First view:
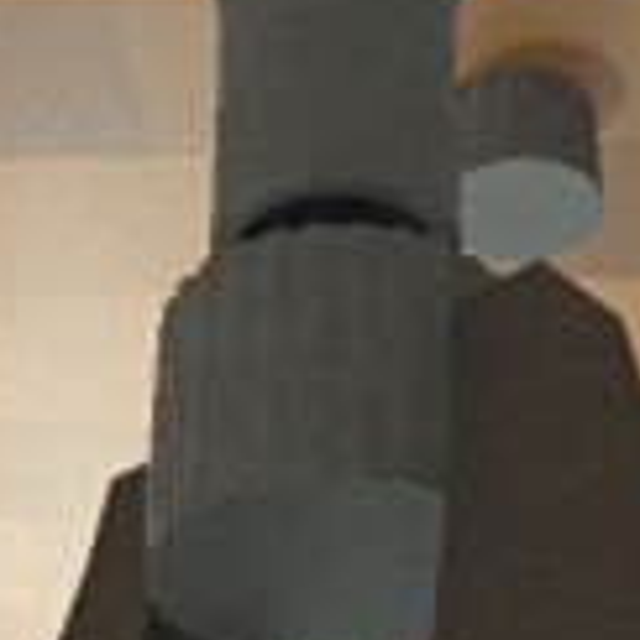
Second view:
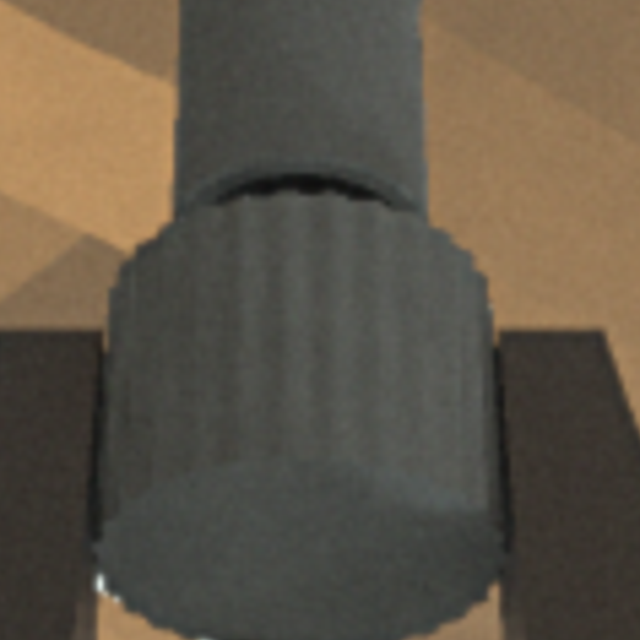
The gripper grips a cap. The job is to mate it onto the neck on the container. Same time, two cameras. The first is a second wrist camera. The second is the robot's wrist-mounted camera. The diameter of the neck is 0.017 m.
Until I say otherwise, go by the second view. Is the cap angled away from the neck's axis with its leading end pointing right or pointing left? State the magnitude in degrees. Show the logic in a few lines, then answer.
Leading end at (299, 309)
10 mm back along its center line: (300, 444)
If it were straight, that would be at (299, 444)
The difference has a component of 0.2 px right
At about 16.46 px/mm, that's 0.2 / 16.46 = 0.0 mm
Its rear end leans asin(0.0 / 10) = 0° that way
=> 0°
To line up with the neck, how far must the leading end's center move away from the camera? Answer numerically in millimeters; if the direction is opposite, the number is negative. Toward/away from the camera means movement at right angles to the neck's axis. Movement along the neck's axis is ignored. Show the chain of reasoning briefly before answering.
The second view: leading end at (299, 309), neck at (300, 239)
The first view: leading end at (344, 338), neck at (336, 259)
Let g be the gap along the axis, d the offset away from the second view's camera, and s the offset to the right in the second view
s ≈ 0.0 mm
In the second view it looks 4.4 mm out along the axis: 0.8 g + 0.6 d = 4.4
In the first view it looks 5.2 mm out along the axis: 0.79 g - 0.45 d + 0.41 s = 5.2
Solving: g = 6.1 mm, d = -0.8 mm
=> 0.8
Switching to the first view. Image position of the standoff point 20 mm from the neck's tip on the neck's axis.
(335, 516)
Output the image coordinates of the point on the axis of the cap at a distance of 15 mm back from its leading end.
(343, 537)
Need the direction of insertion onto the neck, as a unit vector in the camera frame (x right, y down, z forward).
[0.00, -0.79, 0.61]
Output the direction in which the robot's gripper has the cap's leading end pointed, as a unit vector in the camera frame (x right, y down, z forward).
[0.00, -0.79, 0.61]
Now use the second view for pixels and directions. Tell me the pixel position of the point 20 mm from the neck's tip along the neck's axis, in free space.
(300, 506)
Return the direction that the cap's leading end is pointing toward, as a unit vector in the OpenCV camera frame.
[0.00, -0.79, 0.61]
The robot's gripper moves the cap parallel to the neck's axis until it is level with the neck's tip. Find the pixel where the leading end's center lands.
(299, 232)
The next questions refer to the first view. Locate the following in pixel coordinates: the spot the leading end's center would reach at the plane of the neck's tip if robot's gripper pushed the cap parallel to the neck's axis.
(344, 264)
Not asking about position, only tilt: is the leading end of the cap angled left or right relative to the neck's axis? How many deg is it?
0°
